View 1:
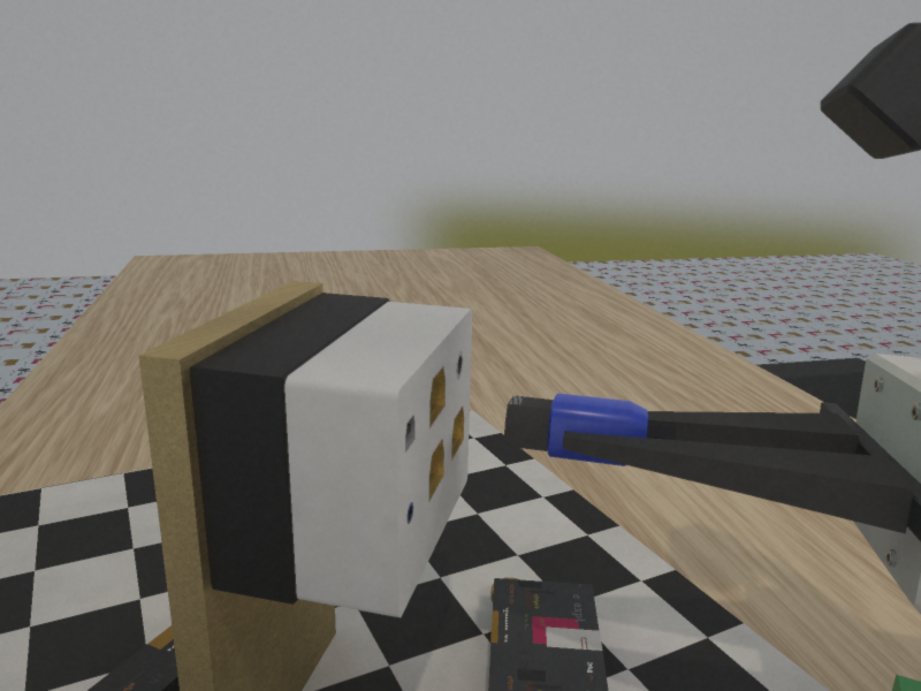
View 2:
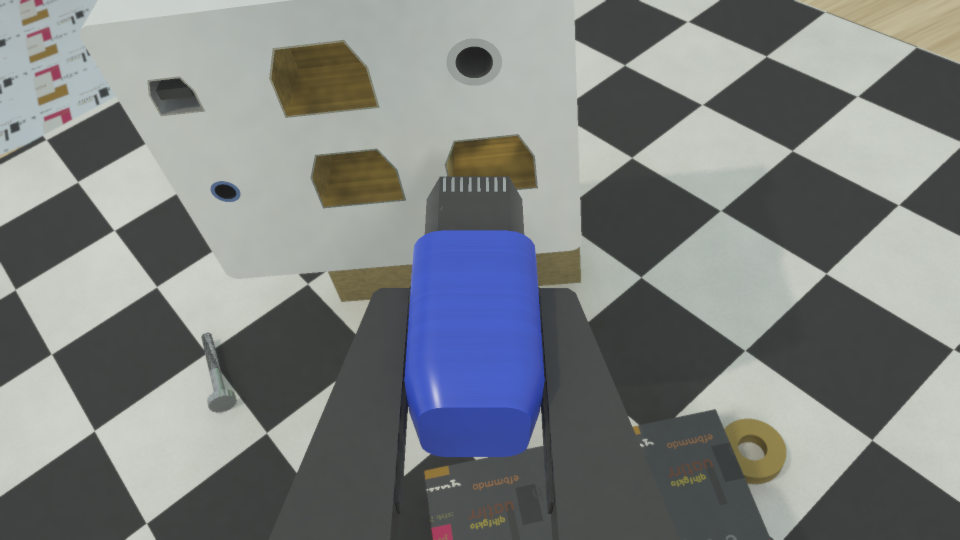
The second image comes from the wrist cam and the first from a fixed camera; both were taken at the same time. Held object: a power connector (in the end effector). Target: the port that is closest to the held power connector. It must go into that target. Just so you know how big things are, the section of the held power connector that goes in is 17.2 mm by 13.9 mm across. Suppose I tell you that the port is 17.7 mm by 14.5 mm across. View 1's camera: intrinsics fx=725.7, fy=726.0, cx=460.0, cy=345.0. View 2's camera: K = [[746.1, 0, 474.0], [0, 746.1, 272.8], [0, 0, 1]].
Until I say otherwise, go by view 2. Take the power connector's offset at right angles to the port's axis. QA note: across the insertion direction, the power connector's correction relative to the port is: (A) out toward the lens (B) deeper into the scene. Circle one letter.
B

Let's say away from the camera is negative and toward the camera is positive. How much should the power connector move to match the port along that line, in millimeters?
-8 mm

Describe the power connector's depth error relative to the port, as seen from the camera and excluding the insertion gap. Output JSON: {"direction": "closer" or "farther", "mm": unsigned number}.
{"direction": "closer", "mm": 8}

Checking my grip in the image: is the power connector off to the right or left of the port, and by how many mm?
Left, 3 mm

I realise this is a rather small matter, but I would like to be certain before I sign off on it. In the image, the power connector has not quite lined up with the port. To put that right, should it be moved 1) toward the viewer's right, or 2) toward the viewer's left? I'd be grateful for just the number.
1

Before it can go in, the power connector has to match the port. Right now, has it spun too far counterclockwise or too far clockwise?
clockwise

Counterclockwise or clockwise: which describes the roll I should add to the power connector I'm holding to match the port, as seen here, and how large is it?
Counterclockwise, 8°.

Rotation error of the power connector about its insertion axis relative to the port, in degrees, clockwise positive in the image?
+8
